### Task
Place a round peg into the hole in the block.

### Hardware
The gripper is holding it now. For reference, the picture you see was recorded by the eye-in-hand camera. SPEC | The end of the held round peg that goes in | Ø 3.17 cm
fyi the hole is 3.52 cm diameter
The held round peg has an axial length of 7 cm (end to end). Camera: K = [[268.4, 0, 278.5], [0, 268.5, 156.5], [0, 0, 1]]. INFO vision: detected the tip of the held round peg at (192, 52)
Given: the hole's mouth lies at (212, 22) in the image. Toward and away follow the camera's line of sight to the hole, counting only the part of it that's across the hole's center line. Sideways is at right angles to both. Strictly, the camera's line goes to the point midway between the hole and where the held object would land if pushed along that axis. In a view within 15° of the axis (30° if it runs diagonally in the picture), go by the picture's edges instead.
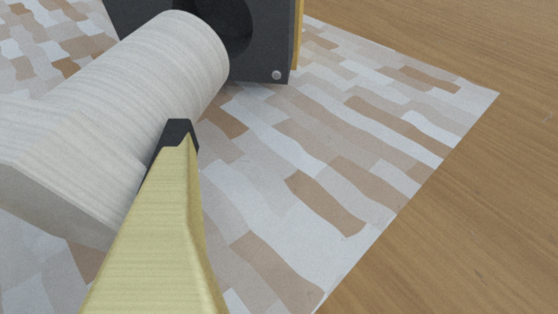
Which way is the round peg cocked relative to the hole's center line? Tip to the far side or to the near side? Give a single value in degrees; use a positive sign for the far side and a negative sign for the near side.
-6
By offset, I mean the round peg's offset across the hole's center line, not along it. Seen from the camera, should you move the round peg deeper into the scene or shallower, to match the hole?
Shallower
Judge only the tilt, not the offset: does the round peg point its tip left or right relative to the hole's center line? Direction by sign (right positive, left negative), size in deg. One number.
6
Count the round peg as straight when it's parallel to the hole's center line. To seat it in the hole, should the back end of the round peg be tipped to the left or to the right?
right
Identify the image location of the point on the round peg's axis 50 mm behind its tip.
(102, 144)
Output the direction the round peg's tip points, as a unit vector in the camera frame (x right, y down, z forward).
[0.27, -0.73, 0.63]
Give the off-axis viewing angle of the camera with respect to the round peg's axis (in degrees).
42°
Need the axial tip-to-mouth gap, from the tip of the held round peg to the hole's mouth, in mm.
23.4 mm
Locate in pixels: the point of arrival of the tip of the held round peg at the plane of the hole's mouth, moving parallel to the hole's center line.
(210, 26)
